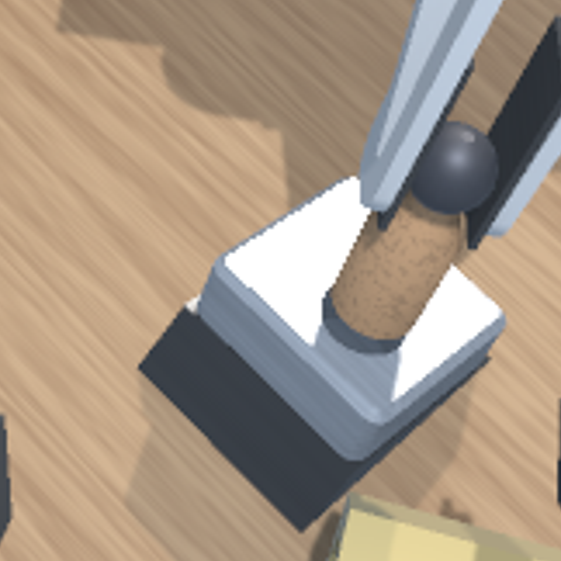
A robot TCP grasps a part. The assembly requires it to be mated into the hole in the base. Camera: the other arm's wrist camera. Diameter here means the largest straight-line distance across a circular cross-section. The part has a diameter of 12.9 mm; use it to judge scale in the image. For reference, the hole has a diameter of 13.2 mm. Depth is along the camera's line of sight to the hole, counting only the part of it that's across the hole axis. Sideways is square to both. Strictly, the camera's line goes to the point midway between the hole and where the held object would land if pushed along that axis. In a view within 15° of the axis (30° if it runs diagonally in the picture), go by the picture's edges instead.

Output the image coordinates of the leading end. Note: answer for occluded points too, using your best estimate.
(374, 303)
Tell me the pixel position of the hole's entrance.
(364, 317)
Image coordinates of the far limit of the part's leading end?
(389, 276)
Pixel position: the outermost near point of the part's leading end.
(358, 331)
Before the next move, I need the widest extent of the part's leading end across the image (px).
85 px
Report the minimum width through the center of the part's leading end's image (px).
63 px
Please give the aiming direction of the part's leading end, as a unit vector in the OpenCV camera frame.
[-0.26, 0.58, 0.77]
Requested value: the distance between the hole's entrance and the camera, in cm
21.3 cm
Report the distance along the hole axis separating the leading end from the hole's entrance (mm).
4.2 mm
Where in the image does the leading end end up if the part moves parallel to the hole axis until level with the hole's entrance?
(364, 321)
